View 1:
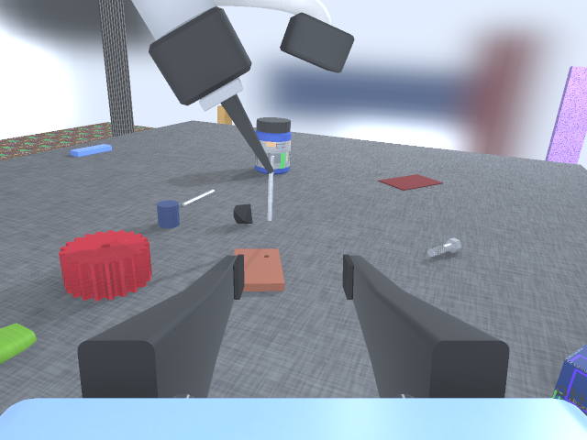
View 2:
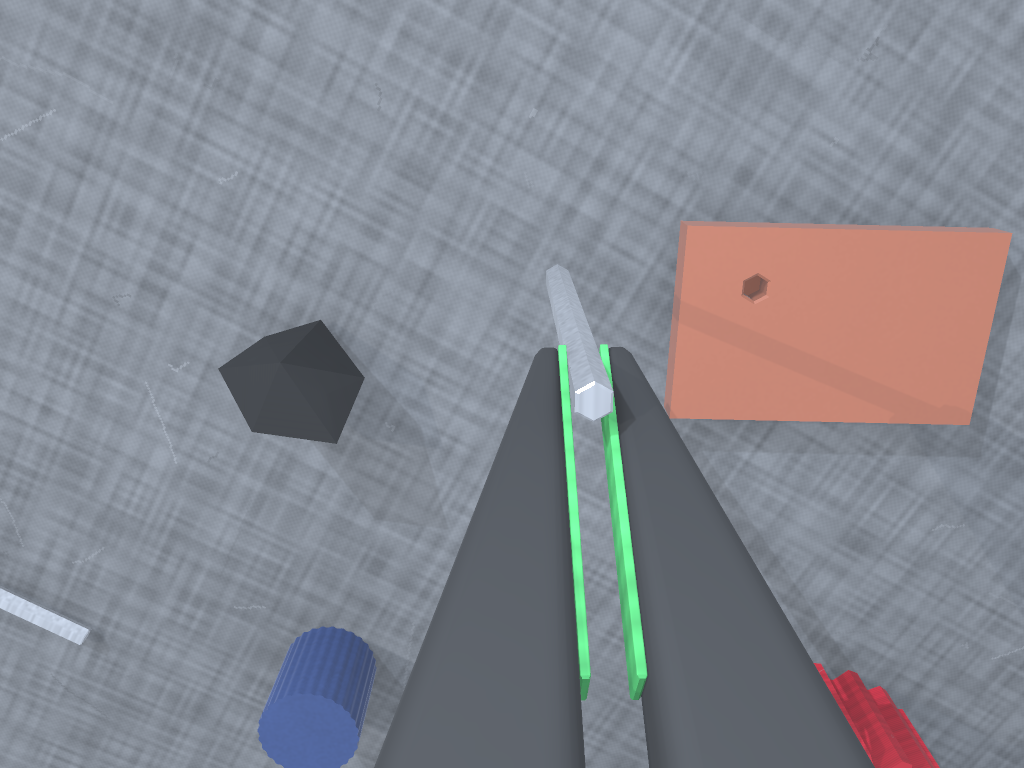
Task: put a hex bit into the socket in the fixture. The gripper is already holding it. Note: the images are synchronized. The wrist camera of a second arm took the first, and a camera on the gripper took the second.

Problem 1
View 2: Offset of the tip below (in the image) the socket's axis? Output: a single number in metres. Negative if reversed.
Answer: -0.0046
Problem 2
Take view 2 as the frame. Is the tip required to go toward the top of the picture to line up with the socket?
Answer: no
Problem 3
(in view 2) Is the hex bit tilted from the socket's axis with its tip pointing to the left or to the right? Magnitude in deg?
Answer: 1° left
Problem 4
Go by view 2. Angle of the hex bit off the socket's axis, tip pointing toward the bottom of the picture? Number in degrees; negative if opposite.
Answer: 0
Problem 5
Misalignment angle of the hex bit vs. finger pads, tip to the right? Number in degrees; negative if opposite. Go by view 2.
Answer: 0
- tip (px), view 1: (269, 220)
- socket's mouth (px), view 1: (266, 256)
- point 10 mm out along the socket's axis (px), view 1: (266, 242)
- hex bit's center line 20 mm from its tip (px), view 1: (270, 194)
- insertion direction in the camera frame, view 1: [-0.05, 0.93, 0.36]
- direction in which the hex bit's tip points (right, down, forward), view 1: [-0.05, 0.93, 0.37]
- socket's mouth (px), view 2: (756, 288)
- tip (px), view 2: (557, 276)
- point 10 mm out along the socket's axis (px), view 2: (776, 304)
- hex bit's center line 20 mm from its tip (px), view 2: (567, 313)
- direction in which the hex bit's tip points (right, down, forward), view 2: [0.00, -0.33, 0.95]
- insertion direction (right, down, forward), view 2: [0.01, -0.33, 0.95]
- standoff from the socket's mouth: 0.0135 m
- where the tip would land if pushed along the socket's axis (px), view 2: (552, 258)
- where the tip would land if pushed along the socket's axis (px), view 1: (269, 237)
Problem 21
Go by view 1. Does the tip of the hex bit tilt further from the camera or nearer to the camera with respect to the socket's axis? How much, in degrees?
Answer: 1° further
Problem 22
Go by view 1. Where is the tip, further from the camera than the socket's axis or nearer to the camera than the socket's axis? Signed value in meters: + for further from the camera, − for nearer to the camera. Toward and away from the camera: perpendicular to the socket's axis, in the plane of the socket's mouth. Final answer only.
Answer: 0.0312
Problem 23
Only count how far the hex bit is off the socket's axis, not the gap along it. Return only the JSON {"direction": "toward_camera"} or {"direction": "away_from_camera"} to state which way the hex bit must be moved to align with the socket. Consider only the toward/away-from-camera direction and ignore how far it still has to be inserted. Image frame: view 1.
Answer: {"direction": "toward_camera"}
